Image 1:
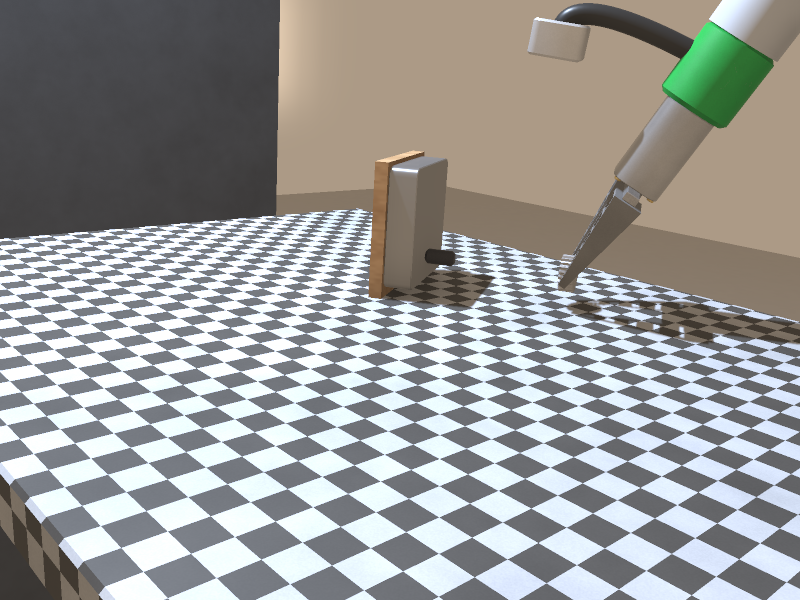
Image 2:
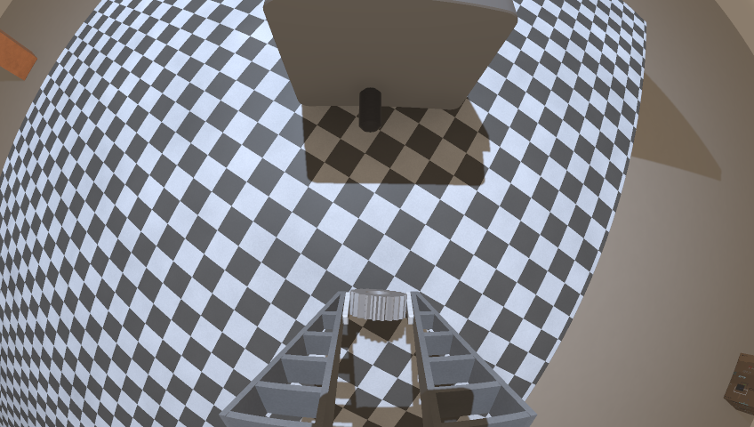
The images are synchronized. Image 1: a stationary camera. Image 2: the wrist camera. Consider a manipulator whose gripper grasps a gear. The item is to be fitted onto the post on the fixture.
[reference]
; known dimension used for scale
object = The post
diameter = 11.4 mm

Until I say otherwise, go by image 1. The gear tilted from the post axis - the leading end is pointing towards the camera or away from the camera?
Away
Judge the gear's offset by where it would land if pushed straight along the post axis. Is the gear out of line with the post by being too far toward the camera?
No
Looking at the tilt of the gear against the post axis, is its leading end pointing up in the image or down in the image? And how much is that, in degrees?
1 deg up
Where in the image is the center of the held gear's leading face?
(561, 272)
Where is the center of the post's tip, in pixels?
(454, 259)
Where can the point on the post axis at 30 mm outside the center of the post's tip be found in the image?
(494, 263)
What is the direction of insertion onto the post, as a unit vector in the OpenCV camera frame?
[-0.96, -0.13, 0.25]
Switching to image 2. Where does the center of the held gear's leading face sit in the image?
(378, 292)
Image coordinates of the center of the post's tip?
(370, 129)
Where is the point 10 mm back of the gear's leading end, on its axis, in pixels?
(377, 313)
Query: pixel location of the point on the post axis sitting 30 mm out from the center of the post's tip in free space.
(369, 188)
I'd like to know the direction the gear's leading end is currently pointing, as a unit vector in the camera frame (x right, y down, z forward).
[0.07, -0.99, 0.12]
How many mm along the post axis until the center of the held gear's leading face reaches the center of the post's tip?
79 mm
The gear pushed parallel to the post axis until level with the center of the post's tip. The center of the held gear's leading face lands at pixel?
(378, 130)
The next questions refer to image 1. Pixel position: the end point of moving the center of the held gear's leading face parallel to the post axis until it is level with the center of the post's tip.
(455, 259)
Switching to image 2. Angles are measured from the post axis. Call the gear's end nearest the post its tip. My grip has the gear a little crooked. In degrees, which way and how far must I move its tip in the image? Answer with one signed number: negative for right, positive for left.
4°
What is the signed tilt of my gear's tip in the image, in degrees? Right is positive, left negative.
4°
